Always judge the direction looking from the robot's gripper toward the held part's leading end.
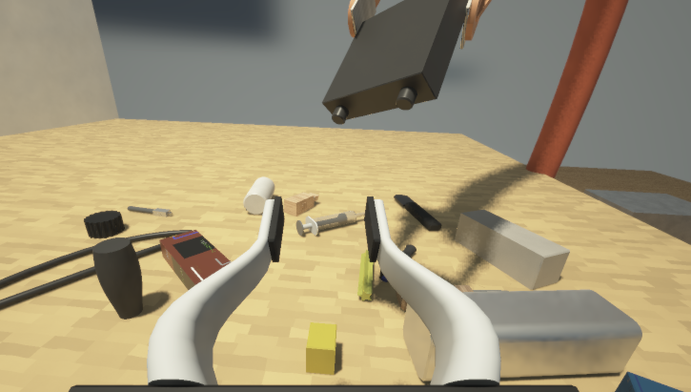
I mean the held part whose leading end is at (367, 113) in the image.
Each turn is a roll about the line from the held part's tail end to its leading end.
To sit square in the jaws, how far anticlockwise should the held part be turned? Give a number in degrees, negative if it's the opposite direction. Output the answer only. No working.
+25
